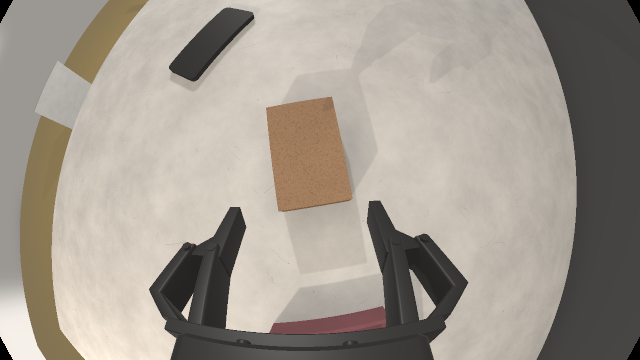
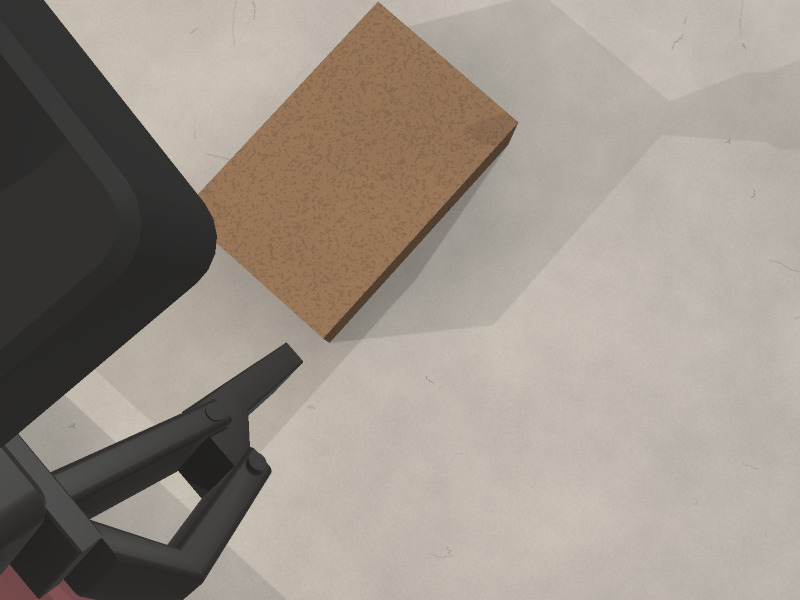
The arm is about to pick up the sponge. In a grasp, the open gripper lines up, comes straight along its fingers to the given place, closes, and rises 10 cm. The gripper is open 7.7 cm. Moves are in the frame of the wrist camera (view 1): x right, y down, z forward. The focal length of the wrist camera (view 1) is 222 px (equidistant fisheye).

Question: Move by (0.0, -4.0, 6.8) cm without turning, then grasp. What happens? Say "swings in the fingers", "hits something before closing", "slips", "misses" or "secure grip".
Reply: secure grip

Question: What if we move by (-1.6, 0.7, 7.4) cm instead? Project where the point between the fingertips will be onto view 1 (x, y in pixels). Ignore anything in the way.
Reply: (293, 210)

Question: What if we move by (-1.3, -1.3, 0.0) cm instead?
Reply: (283, 194)

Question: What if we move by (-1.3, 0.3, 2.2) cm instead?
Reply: (288, 215)

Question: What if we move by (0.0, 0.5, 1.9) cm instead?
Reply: (306, 218)
